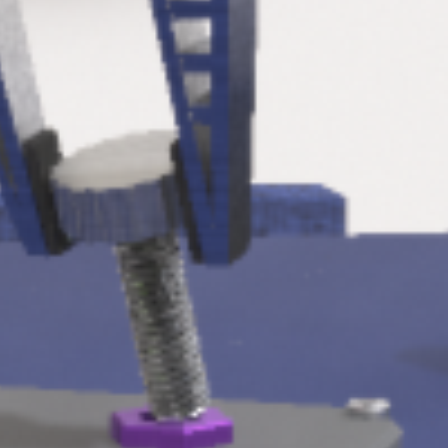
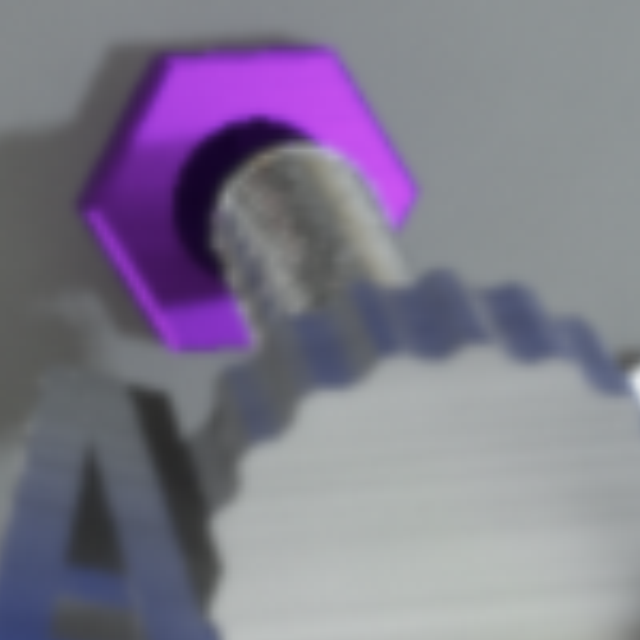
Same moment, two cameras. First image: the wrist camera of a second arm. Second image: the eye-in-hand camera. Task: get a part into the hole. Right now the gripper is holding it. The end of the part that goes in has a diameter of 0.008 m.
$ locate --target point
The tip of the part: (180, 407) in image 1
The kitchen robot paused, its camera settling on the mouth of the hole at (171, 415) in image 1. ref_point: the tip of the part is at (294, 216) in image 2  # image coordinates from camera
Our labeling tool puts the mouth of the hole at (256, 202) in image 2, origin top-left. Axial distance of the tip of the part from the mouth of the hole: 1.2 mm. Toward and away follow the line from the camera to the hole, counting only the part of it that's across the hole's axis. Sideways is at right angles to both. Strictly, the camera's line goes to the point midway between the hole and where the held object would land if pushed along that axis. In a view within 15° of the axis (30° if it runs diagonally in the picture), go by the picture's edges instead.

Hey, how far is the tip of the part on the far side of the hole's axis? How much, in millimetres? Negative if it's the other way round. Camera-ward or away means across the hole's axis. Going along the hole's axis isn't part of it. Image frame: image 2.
+1.6
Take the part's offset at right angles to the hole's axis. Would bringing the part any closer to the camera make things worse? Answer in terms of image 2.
No
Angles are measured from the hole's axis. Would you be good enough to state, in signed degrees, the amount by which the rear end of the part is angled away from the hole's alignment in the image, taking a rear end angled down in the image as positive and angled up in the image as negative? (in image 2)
+17.4°
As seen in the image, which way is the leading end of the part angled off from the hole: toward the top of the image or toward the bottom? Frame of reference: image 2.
top
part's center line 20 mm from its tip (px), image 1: (150, 262)
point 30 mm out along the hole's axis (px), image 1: (170, 176)
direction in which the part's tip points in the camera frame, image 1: [0.21, 0.84, 0.50]
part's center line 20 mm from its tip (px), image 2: (379, 409)
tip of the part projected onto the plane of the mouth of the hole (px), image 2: (287, 213)
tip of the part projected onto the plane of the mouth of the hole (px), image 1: (180, 417)
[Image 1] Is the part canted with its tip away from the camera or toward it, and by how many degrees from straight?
Tip away from the camera, 14.0°
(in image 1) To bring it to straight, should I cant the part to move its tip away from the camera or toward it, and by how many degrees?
Tip toward the camera, 14.0°
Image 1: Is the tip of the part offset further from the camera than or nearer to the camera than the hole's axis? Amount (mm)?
1.1 mm nearer
